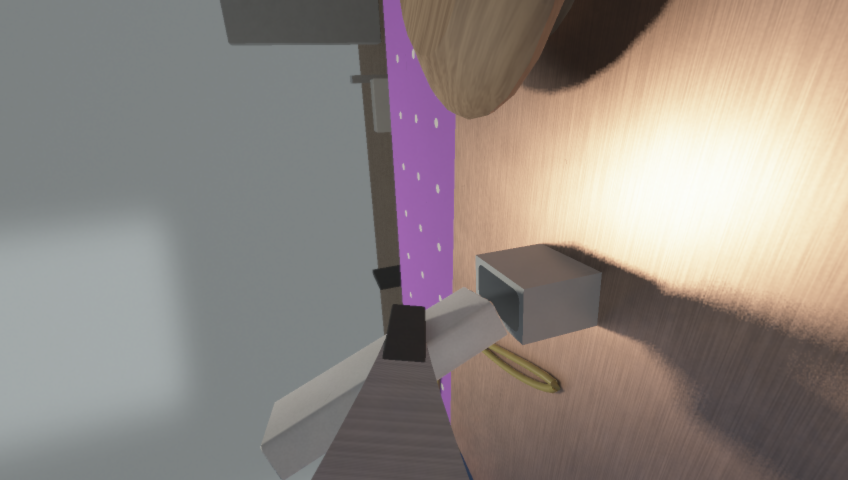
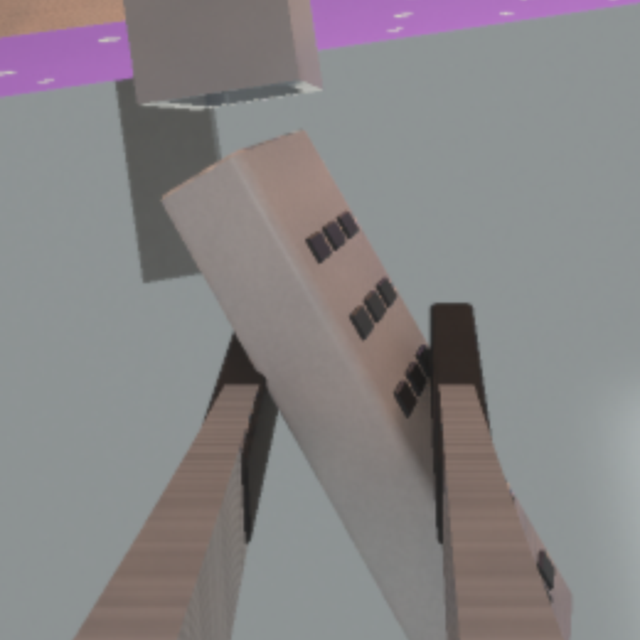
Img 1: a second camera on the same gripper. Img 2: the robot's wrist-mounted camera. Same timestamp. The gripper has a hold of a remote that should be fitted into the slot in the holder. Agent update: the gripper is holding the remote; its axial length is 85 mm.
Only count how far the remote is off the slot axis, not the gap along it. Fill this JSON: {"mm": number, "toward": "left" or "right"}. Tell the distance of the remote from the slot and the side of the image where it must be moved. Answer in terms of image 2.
{"mm": 2.1, "toward": "right"}
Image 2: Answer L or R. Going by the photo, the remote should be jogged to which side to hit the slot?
R
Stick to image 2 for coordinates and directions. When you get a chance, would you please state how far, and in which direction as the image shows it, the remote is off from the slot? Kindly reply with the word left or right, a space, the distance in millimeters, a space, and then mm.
left 2.1 mm
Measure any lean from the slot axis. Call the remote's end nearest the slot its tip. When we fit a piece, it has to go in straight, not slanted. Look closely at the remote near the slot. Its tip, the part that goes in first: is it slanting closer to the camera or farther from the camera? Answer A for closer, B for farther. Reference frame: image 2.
B
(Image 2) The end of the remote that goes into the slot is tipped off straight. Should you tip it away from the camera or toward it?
toward
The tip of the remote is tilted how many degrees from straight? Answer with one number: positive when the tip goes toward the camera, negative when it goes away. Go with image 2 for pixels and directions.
-5°
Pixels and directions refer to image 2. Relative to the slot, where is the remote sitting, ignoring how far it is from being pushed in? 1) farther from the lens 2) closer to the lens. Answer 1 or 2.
2
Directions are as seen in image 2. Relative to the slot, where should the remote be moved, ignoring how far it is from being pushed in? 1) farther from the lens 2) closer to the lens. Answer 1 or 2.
1
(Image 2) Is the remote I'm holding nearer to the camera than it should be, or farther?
It's nearer than it should be.
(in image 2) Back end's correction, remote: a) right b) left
b
